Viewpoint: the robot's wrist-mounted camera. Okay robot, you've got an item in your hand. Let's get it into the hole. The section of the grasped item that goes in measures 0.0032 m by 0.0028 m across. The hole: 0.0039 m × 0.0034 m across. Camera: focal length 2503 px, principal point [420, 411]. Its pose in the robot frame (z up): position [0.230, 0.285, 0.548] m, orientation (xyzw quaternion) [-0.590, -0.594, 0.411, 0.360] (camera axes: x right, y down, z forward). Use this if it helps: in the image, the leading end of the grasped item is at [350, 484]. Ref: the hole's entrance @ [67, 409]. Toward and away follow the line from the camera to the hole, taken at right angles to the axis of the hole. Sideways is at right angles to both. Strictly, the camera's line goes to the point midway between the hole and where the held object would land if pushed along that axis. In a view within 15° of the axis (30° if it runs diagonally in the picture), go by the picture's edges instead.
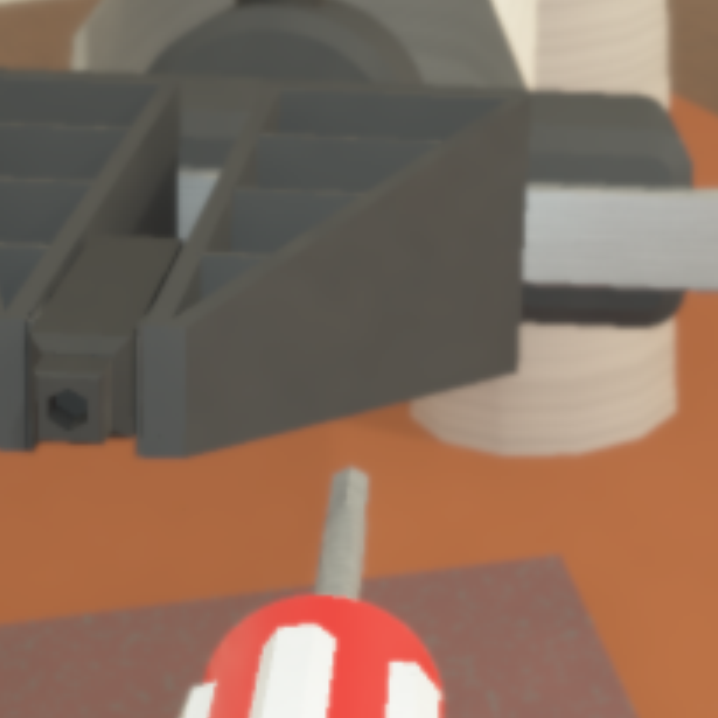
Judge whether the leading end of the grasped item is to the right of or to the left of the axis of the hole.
right

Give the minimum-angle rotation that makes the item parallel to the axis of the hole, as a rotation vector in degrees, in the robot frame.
[0, 2, -2]

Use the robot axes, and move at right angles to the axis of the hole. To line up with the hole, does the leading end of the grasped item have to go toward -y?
yes

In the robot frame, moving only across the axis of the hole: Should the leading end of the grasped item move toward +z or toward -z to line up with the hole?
+z

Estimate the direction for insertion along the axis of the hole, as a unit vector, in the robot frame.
[-1.00, 0.00, -0.08]

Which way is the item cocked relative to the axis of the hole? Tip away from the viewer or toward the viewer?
away

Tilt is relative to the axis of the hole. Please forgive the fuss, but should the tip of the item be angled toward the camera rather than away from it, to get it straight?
Yes

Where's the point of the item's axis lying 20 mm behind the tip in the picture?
[339, 572]

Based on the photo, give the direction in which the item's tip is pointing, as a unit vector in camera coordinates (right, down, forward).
[0.01, -0.29, 0.96]

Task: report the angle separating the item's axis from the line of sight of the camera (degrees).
19 degrees

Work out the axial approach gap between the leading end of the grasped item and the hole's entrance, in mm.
9.4 mm

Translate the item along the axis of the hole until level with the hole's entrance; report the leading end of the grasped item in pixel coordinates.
[358, 444]

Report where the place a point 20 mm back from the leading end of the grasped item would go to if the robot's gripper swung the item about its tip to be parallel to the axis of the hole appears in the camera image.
[330, 581]
